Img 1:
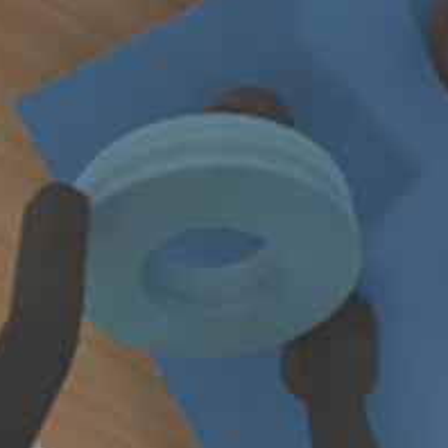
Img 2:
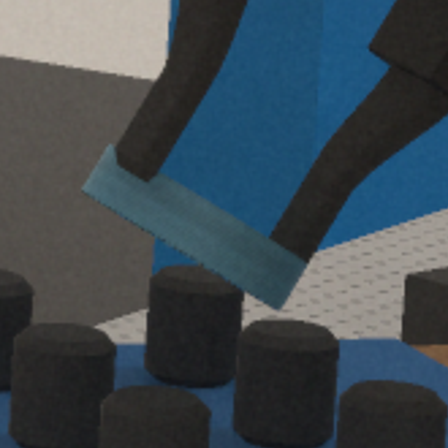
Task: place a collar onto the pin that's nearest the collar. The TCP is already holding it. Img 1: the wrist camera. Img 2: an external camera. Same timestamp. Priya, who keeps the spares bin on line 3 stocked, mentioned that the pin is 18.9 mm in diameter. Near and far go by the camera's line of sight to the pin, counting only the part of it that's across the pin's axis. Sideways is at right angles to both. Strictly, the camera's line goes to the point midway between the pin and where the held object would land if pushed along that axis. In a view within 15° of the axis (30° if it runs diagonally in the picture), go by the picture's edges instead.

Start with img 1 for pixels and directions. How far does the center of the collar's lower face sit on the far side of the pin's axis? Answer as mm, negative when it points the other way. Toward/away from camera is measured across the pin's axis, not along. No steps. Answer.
1

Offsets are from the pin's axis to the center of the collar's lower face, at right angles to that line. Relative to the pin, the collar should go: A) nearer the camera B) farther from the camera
A

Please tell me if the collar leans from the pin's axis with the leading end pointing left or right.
left

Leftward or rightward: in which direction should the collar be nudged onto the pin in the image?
Leftward

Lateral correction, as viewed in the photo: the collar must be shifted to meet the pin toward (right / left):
Left

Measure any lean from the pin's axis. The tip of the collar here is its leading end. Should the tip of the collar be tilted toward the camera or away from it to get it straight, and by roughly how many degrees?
Away from the camera, 19°

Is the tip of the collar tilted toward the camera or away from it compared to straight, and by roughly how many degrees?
Toward the camera, 19°

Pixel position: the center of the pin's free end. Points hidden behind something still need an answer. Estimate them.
[229, 161]

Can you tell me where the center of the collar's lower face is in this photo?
[208, 224]

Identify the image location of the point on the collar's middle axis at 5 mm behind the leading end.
[210, 251]

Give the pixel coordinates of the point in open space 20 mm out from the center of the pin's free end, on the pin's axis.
[207, 198]

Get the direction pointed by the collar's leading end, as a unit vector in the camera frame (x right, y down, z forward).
[-0.03, -0.80, 0.60]

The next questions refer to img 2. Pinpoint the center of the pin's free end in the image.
[156, 396]

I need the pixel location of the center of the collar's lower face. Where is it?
[179, 251]

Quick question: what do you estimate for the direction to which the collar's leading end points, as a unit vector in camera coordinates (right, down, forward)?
[-0.52, 0.85, -0.02]

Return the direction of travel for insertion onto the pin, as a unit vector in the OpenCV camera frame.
[-0.05, 0.99, 0.13]

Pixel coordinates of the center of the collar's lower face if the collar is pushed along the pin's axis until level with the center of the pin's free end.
[169, 396]

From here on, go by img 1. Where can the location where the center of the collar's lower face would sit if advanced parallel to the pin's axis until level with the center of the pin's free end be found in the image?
[236, 174]

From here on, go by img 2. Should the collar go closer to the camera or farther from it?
Closer

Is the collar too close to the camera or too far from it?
Too far
